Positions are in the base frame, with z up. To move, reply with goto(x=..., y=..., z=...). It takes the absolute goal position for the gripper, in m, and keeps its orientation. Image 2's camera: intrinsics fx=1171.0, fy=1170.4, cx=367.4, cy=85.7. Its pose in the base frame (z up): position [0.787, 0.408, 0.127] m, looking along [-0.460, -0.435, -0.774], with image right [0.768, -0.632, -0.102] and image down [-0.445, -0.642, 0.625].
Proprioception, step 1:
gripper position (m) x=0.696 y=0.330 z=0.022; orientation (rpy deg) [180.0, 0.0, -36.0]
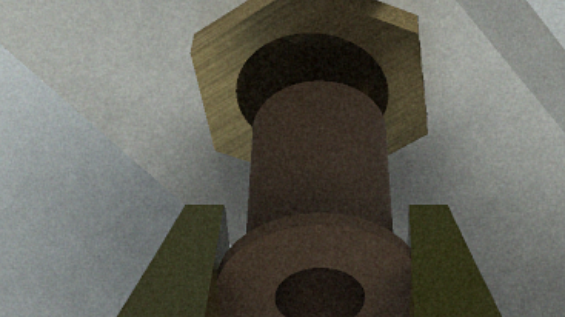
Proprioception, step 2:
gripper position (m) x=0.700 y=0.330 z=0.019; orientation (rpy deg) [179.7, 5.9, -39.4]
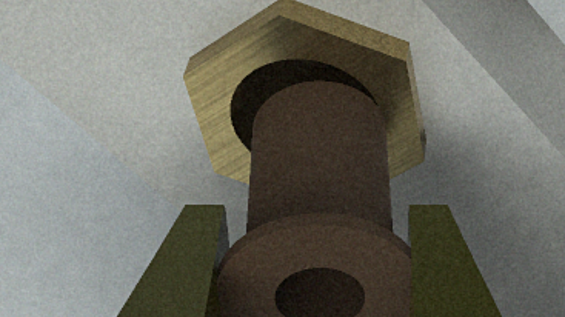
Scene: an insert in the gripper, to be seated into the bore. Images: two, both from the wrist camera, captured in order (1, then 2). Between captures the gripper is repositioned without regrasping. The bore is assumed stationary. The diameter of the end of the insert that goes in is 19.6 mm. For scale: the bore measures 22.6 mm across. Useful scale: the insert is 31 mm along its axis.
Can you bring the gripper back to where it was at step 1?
goto(x=0.696, y=0.330, z=0.022)
